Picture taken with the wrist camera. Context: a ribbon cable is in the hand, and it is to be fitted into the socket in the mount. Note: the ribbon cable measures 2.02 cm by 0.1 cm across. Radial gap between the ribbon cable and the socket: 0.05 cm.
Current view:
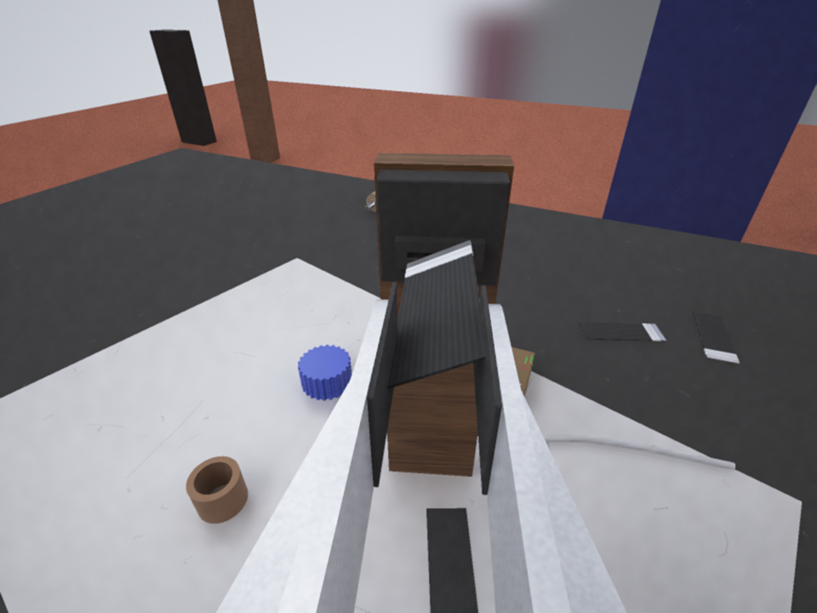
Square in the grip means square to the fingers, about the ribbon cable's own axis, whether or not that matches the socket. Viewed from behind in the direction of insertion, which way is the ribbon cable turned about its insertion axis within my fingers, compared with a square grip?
Anticlockwise
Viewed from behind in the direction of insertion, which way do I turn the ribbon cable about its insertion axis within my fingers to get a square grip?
Clockwise
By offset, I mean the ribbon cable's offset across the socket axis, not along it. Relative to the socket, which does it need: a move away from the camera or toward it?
away
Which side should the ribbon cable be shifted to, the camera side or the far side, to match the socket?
The far side, 7 mm.
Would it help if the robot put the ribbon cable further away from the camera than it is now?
Yes
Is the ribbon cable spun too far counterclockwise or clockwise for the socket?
Counterclockwise
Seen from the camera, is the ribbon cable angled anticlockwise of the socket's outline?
Yes
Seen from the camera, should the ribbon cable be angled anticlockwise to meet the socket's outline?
No
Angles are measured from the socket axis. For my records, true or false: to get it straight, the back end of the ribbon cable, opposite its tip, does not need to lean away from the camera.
False
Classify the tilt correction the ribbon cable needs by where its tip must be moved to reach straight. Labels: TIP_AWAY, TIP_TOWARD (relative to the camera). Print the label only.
TIP_TOWARD
